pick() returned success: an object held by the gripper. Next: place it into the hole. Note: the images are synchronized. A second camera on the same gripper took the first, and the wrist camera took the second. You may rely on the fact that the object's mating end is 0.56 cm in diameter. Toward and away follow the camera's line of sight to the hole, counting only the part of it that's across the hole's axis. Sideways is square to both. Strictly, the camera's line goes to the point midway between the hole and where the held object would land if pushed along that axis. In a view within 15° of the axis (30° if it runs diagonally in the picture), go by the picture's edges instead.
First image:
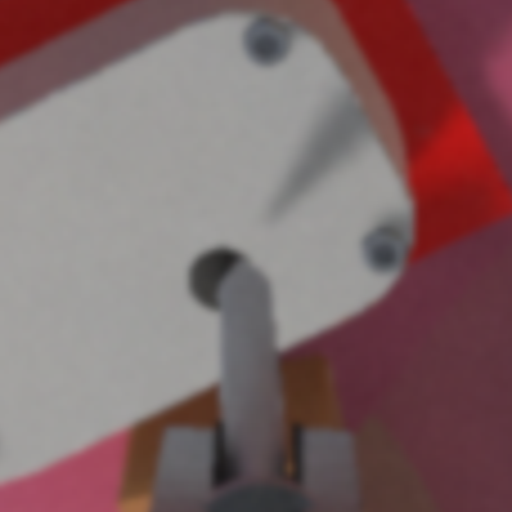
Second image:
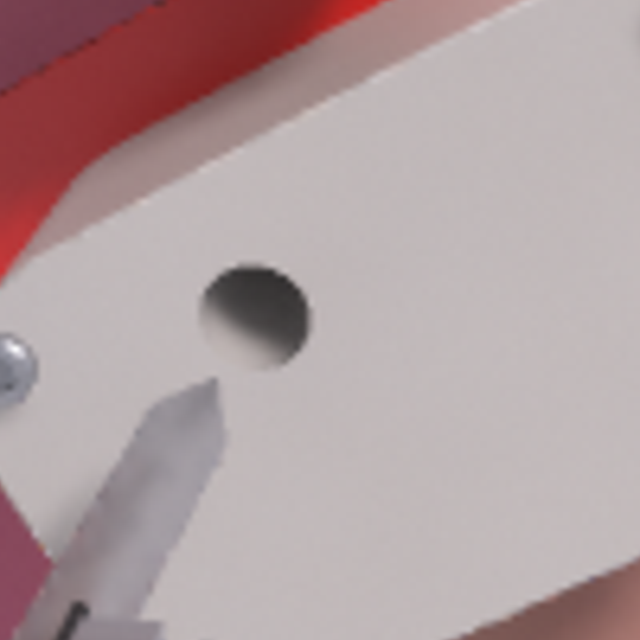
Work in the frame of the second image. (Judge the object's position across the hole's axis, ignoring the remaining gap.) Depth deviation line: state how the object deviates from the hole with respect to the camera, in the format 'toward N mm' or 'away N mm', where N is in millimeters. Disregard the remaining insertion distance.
away 4.2 mm
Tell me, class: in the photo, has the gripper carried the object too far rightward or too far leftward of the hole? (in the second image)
It has carried it too far leftward.
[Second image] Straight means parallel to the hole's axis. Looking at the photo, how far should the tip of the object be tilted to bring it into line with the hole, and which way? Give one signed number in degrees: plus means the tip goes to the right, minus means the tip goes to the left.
-2.2°
